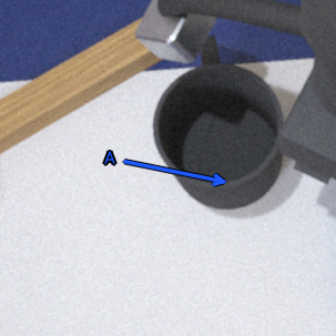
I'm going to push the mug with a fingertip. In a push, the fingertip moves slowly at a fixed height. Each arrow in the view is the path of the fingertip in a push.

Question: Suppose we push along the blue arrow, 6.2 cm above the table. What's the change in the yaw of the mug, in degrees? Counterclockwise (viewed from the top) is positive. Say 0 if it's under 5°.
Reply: 40

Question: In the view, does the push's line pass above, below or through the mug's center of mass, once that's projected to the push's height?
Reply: Below it

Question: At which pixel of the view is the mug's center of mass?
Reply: (223, 136)

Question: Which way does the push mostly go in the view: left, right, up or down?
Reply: right

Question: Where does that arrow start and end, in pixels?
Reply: From (125, 161) to (223, 181)
